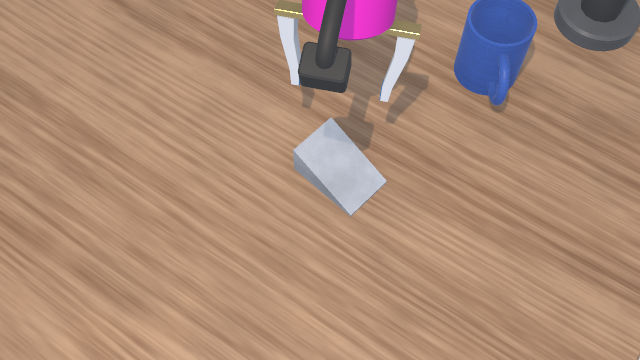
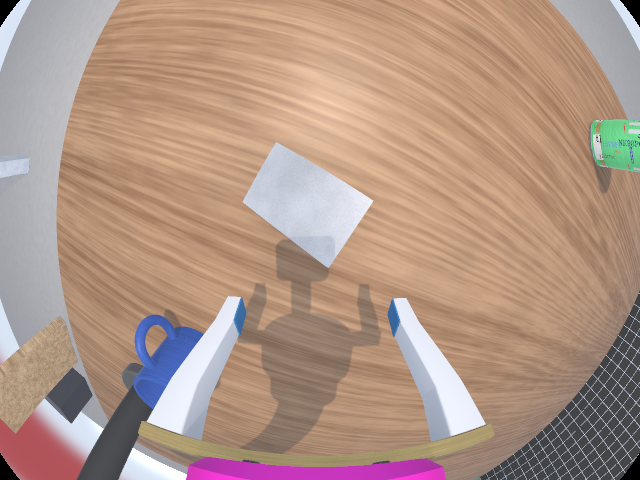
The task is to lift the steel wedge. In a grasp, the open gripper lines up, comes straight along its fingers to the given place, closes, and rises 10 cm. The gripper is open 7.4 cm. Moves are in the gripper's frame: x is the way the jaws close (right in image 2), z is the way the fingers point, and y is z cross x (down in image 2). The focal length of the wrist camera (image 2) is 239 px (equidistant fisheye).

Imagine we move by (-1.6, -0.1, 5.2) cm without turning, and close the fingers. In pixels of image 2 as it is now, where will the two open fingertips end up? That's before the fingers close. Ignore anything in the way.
(240, 248) and (348, 249)

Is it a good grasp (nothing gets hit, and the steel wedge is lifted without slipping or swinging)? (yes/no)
no

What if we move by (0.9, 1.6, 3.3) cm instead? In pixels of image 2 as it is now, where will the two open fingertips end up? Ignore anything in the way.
(273, 286) and (386, 286)

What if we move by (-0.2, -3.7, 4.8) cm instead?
(251, 200) and (376, 201)
